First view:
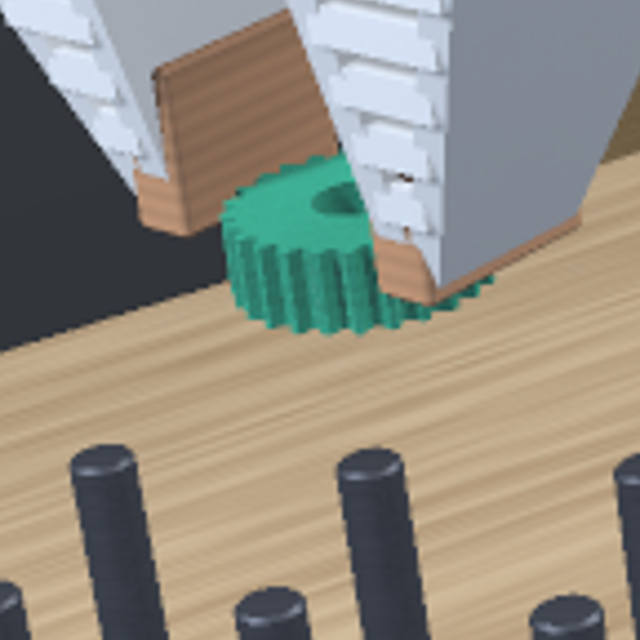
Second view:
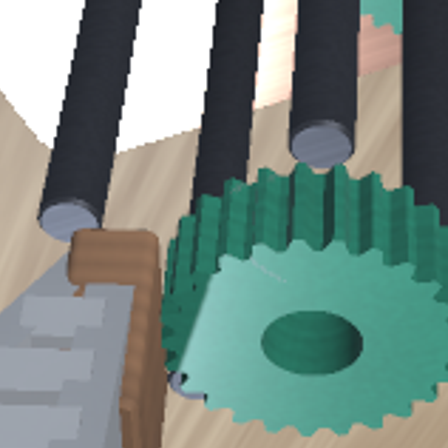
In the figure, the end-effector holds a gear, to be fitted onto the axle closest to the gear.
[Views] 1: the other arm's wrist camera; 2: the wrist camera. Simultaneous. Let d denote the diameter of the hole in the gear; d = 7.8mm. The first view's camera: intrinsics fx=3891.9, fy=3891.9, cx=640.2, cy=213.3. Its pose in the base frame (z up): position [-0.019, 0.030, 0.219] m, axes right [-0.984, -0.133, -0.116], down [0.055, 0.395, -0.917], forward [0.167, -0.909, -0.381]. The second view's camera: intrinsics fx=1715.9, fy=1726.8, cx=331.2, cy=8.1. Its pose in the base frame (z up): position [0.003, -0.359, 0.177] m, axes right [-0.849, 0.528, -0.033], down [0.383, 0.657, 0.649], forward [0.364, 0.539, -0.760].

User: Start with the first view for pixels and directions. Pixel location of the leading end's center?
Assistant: [366, 278]

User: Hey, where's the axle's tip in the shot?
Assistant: [368, 460]

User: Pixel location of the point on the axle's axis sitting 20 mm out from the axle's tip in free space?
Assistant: [335, 253]

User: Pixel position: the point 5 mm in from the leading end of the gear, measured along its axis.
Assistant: [359, 225]

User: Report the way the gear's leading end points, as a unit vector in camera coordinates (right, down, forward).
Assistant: [0.10, 0.91, 0.39]

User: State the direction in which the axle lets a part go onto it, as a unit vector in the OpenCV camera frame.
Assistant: [0.12, 0.92, 0.38]

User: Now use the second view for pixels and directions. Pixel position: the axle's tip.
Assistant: [321, 147]

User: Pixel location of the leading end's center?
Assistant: [314, 267]

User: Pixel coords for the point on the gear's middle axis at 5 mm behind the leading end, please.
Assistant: [313, 316]

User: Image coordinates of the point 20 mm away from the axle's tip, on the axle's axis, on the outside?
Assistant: [311, 328]

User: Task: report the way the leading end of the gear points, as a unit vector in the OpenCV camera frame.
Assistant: [0.02, -0.65, 0.76]

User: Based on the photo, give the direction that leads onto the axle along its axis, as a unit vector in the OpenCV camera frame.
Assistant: [0.03, -0.65, 0.76]

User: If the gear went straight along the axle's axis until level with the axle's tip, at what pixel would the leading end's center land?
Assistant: [322, 121]

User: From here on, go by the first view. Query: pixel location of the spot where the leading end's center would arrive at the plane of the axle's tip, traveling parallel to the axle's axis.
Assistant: [393, 446]

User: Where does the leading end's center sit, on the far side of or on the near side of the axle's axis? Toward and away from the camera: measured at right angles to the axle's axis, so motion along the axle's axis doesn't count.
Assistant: Far side

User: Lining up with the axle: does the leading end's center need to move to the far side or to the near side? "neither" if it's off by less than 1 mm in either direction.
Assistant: Near side

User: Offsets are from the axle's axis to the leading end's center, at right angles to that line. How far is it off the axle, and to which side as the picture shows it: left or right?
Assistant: 2 mm to the right

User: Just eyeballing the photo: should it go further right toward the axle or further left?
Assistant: It should go further left.

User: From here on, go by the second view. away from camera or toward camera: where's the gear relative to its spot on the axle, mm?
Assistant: toward camera, 3 mm

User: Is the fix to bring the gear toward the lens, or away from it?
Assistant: Away from the lens, 3 mm.
